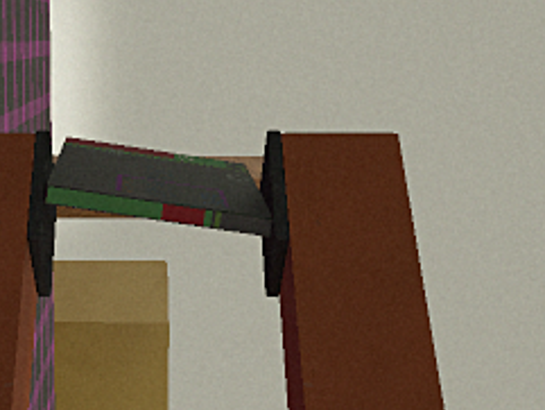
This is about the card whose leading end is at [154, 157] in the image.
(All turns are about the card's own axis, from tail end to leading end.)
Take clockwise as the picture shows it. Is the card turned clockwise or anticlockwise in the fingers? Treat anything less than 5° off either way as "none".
clockwise

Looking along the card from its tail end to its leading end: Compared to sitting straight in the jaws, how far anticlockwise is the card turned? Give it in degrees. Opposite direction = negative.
-9

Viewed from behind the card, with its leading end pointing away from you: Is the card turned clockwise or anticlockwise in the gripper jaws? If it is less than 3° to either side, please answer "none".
clockwise

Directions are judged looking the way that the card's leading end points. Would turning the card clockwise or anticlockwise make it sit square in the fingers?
anticlockwise
